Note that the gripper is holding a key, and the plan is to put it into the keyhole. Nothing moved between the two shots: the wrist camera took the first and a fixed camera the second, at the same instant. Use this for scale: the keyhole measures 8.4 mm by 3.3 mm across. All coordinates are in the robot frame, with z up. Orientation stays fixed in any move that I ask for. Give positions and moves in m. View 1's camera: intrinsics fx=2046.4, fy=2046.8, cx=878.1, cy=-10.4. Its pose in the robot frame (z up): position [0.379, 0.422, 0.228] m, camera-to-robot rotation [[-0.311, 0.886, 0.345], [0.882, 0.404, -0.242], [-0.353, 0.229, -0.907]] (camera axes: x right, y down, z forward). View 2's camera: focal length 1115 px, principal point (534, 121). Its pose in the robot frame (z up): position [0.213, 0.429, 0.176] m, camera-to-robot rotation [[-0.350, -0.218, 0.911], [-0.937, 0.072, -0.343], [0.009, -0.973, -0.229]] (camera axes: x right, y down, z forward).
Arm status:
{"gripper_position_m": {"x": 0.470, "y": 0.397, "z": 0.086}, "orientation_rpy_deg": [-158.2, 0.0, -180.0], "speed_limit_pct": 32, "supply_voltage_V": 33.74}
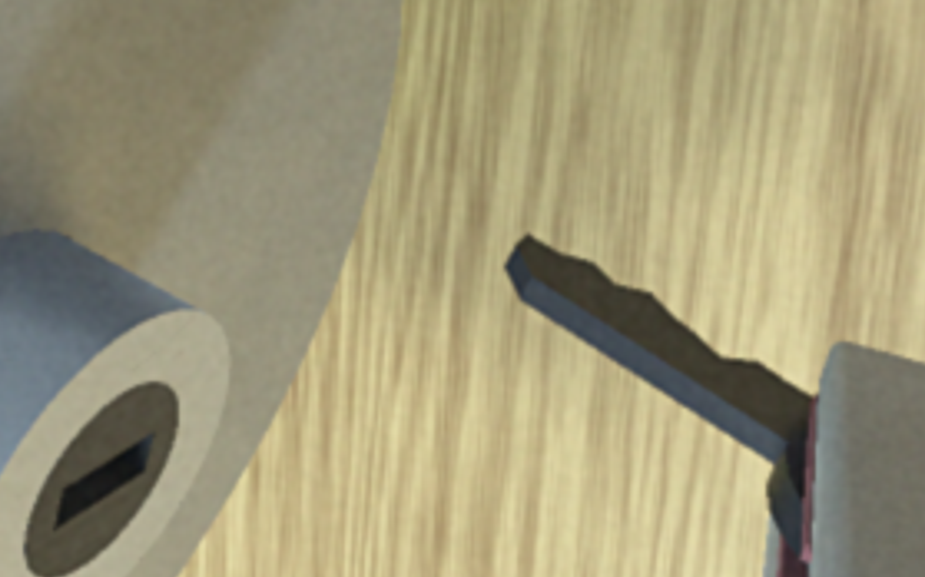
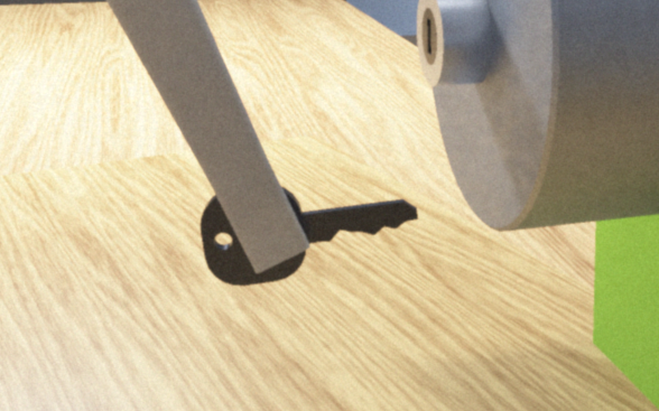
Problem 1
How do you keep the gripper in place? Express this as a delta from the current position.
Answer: {"x": 0.000, "y": 0.000, "z": 0.000}
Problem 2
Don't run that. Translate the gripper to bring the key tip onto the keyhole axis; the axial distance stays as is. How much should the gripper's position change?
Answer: {"x": 0.002, "y": 0.000, "z": 0.043}
